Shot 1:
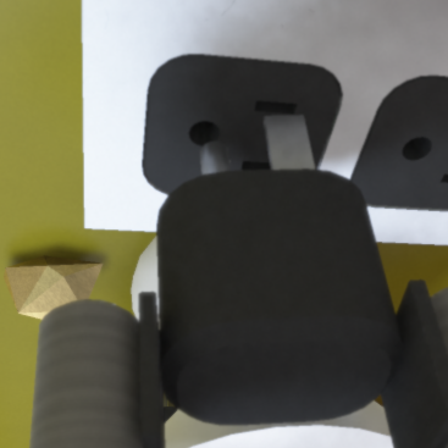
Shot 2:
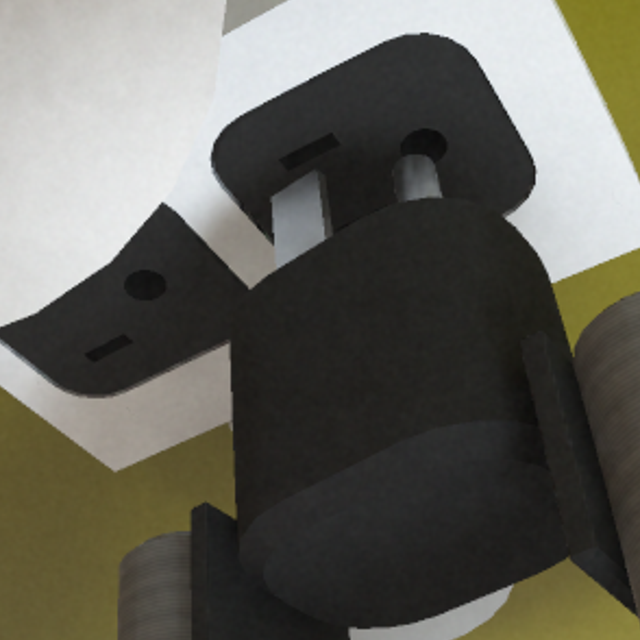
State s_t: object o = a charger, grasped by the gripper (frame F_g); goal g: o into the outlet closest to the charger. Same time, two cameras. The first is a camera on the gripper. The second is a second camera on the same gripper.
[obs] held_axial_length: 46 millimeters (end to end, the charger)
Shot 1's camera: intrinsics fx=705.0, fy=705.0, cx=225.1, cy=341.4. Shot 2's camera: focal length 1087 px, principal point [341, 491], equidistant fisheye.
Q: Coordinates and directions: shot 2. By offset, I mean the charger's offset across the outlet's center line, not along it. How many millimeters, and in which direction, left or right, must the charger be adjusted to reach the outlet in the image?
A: 1 mm, right
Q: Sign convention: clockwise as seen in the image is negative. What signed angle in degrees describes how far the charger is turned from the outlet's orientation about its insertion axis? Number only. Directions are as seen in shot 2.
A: 7
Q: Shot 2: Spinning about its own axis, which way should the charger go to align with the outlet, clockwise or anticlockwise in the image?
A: It should go clockwise.
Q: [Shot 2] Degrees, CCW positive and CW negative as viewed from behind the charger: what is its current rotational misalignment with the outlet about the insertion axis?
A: 7°
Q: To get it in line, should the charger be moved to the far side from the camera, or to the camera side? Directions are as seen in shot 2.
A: To the camera side, 1 mm.
